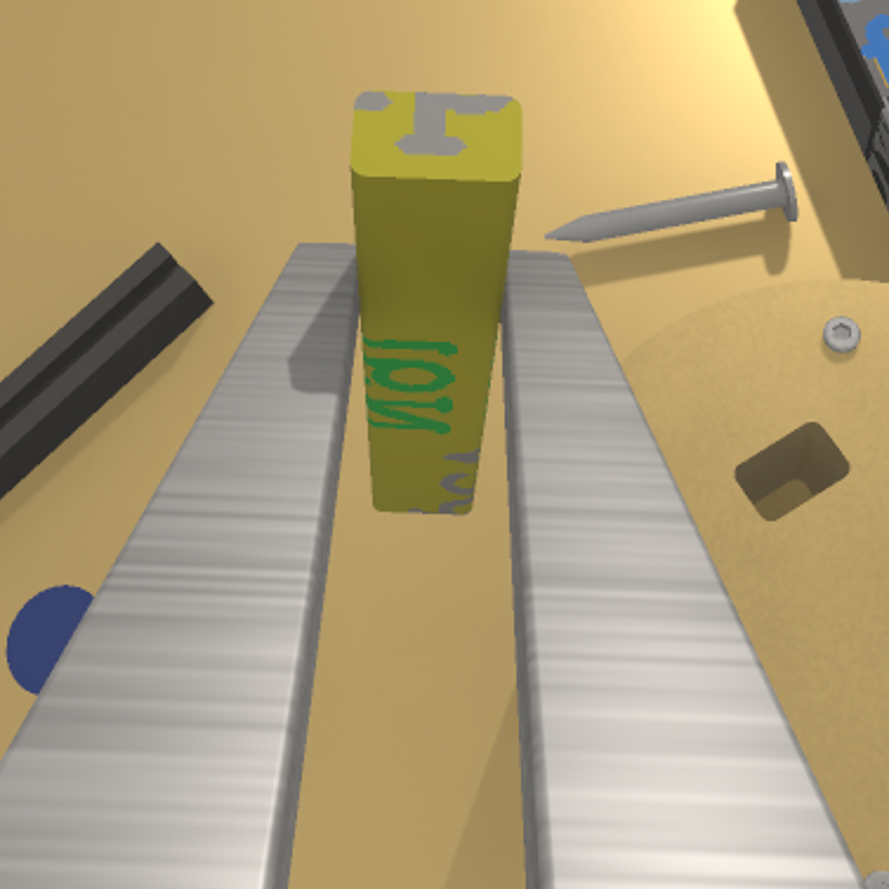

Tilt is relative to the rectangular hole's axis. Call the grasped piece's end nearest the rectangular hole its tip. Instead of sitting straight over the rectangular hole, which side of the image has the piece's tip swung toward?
Left

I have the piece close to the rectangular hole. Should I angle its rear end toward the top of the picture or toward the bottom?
Bottom

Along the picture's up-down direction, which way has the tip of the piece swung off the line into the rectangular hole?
Downward

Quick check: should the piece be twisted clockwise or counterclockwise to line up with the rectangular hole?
counterclockwise

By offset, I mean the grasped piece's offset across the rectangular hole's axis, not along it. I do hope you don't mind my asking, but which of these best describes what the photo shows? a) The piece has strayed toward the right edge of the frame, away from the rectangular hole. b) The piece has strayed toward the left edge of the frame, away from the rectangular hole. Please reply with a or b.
b

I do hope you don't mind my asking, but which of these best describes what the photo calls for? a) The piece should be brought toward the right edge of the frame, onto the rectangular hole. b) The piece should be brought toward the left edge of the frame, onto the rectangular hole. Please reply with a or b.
a

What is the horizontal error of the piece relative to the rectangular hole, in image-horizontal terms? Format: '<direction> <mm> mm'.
left 43.5 mm

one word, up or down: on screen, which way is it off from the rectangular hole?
down

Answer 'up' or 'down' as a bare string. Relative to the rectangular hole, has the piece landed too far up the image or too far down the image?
down
